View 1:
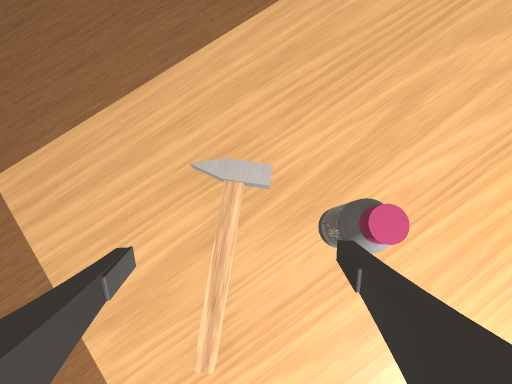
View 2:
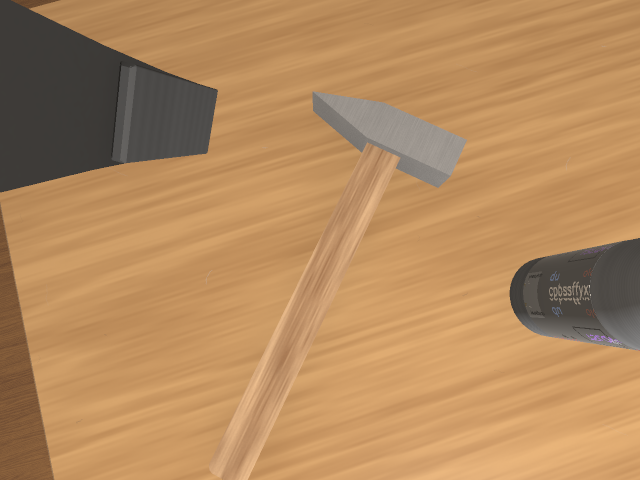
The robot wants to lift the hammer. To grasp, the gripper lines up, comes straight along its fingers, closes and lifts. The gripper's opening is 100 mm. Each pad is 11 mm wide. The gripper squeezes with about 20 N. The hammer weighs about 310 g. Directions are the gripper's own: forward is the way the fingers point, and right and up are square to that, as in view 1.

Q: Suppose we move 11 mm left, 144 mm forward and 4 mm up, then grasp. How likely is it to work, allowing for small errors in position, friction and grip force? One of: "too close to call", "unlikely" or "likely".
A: unlikely
